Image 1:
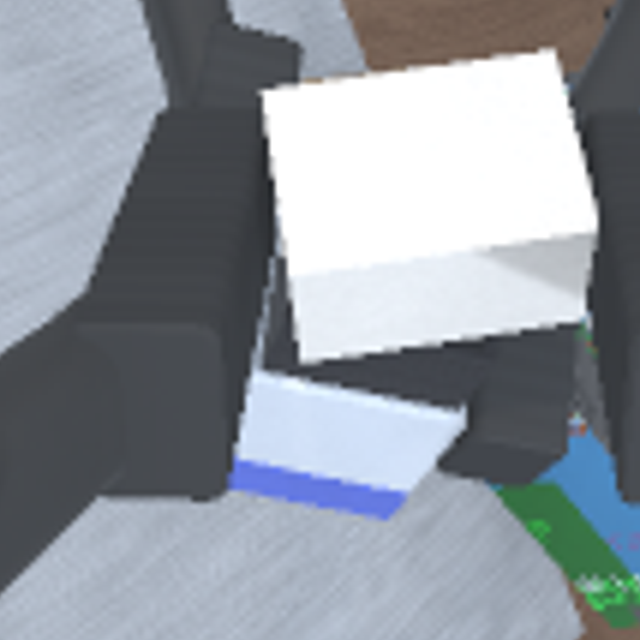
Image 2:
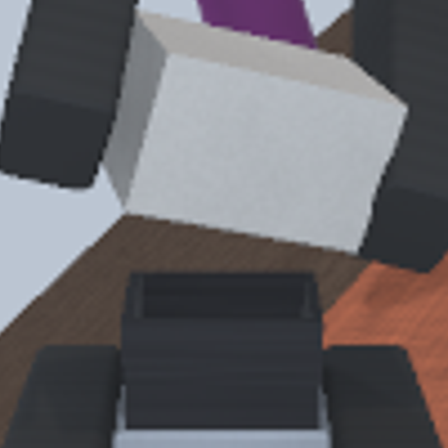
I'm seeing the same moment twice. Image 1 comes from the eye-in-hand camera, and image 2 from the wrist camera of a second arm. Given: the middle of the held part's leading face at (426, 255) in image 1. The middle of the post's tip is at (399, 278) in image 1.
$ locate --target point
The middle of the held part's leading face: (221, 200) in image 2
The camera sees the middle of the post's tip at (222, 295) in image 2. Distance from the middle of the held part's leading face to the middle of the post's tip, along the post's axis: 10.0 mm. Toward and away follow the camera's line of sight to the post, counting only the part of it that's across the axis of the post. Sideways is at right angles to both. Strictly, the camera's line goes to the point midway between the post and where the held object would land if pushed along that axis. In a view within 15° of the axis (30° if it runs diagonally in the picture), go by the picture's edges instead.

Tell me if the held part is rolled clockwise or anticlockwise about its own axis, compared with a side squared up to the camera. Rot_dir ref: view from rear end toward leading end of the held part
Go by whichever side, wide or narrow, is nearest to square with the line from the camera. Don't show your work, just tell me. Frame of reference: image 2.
Anticlockwise
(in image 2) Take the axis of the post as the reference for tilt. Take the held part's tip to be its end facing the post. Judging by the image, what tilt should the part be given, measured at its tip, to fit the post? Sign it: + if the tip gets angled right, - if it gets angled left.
16°
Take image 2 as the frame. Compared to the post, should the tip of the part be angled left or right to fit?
Right.
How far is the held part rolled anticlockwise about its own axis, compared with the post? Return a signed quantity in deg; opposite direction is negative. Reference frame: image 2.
15
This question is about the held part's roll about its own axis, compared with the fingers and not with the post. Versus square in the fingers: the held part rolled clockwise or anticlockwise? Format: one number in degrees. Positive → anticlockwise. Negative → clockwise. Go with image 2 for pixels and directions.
10
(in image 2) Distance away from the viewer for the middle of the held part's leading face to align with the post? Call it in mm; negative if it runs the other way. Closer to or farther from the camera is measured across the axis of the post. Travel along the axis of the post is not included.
-3
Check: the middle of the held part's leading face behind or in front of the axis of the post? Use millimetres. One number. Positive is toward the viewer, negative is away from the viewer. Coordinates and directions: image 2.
-3
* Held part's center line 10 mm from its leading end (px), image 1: (426, 199)
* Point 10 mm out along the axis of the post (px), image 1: (428, 230)
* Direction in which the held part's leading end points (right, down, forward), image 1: [0.02, 0.53, 0.85]
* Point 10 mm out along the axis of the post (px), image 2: (222, 208)
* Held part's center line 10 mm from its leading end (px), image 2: (248, 114)
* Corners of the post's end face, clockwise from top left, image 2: (129, 271), (315, 271), (324, 322), (120, 322)
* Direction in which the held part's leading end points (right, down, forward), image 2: [-0.28, 0.85, 0.45]
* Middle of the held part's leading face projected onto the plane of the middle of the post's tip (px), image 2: (221, 286)
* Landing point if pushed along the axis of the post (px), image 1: (397, 301)
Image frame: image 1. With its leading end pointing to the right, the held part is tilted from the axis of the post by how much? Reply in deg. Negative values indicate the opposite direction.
15
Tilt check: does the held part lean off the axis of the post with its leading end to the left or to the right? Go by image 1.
Right
